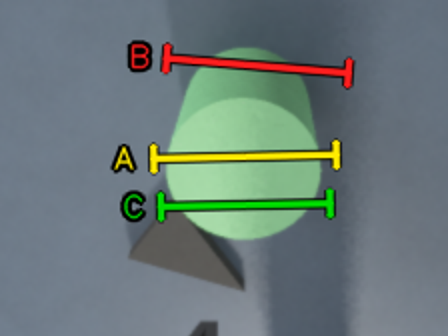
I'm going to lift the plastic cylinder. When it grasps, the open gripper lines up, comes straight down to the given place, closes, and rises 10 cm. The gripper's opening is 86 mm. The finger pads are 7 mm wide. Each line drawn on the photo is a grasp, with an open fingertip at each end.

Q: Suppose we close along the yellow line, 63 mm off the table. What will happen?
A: It's held firmly, and lifts cleanly.
